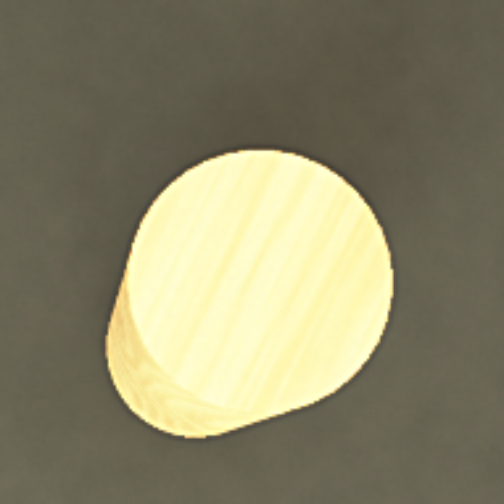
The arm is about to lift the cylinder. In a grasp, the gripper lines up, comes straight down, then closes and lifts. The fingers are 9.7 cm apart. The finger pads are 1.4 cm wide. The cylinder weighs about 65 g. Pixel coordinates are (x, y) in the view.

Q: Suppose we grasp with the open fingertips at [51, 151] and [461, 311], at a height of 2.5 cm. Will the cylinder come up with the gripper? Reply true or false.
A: false
